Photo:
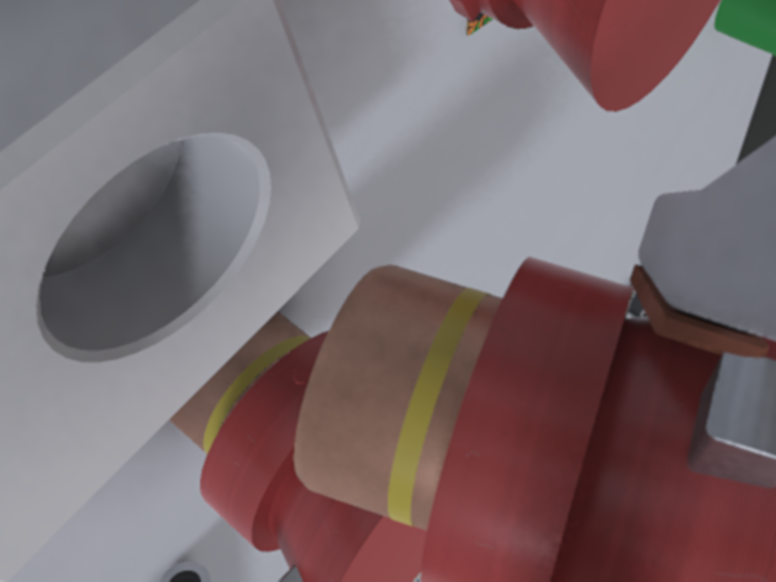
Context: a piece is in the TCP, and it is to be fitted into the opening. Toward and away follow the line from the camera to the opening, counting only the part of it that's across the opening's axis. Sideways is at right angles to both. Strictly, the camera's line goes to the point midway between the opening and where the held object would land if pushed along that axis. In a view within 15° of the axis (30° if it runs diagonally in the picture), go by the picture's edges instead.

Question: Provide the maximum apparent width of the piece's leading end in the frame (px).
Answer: 228 px
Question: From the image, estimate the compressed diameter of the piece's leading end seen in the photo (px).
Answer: 59 px
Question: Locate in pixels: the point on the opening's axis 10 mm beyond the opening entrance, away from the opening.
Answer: (221, 294)
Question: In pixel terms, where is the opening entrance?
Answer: (166, 249)
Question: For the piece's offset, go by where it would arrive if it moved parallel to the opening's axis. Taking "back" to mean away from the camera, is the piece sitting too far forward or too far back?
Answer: too far back
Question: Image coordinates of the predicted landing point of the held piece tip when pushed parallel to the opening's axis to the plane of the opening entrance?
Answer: (195, 250)
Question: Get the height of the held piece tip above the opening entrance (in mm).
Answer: 27 mm
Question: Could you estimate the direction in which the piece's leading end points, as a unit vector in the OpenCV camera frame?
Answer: [-0.96, -0.27, 0.13]
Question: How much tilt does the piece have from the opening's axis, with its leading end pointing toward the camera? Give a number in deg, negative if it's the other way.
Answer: 6
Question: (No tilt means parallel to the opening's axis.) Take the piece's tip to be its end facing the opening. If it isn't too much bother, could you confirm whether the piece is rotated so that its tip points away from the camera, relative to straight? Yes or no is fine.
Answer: No
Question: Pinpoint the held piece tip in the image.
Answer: (347, 371)
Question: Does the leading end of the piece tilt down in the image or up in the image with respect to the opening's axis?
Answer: down
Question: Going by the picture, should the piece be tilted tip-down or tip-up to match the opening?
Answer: tip-up
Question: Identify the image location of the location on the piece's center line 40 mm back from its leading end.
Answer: (679, 478)
